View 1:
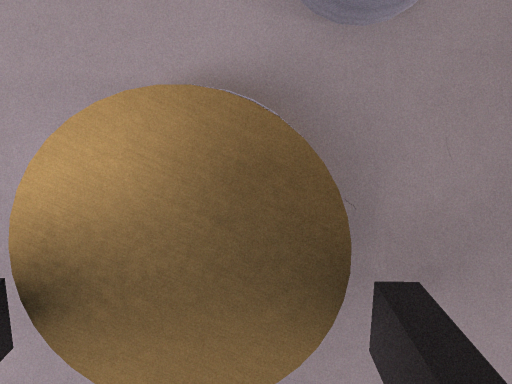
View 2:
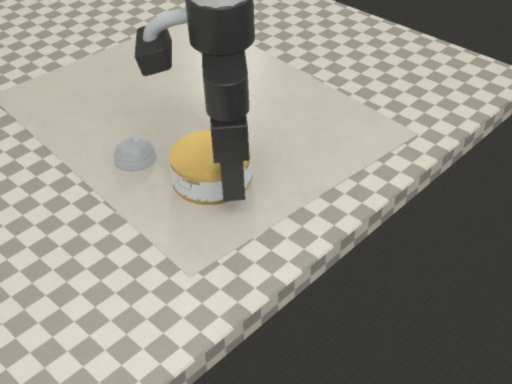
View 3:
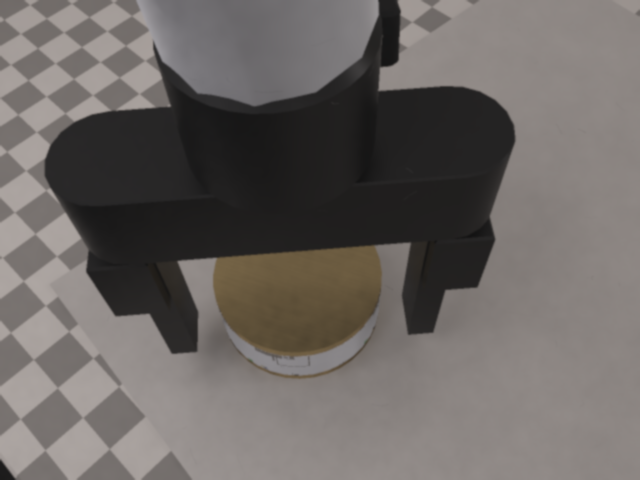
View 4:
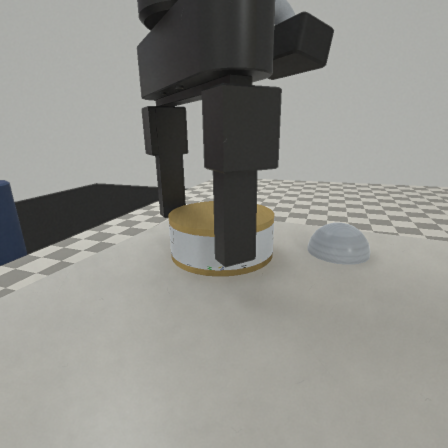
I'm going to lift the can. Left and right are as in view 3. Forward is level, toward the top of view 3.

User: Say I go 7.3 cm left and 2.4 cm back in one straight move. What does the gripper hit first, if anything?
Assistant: The can
